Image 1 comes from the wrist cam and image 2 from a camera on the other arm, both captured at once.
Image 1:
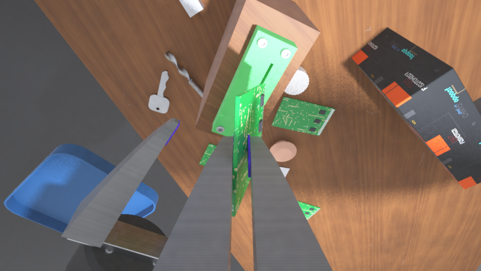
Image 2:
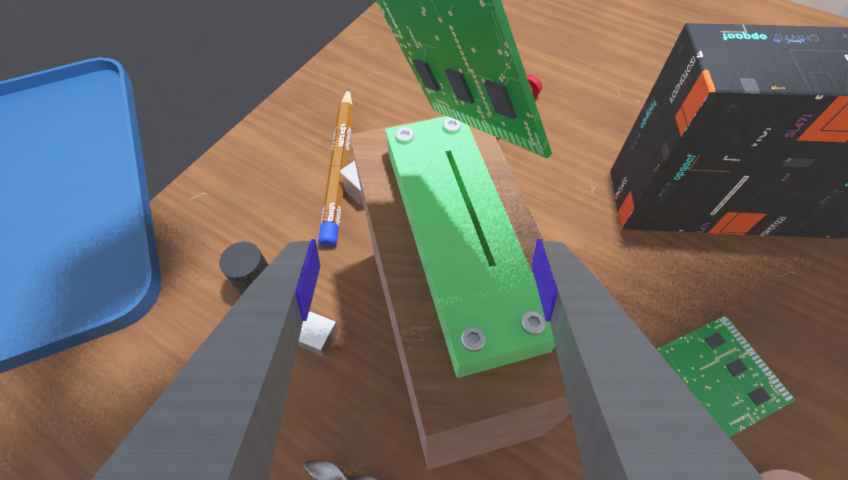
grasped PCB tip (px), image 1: (261, 120)
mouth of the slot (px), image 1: (257, 91)
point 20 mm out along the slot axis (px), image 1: (259, 106)
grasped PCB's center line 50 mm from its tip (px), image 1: (245, 145)
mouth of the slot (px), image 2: (468, 203)
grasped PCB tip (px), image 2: (484, 129)
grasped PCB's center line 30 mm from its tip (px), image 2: (434, 16)
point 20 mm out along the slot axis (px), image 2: (473, 160)
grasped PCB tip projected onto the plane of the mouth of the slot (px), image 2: (474, 206)
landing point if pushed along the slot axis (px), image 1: (258, 93)

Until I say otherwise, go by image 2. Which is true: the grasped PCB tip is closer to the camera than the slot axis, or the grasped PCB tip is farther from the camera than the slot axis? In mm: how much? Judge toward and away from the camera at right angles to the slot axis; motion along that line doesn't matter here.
closer, 0.5 mm

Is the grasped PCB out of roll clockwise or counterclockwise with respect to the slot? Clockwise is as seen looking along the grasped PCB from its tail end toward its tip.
counterclockwise

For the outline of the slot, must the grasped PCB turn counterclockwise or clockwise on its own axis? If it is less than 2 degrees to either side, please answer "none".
clockwise

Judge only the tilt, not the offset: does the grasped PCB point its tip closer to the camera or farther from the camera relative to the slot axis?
closer

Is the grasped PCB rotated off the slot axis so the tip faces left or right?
right

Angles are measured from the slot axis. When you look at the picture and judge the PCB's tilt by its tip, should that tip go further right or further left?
The tip should go further left.

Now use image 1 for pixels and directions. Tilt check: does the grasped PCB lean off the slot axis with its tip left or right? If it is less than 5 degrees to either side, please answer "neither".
right
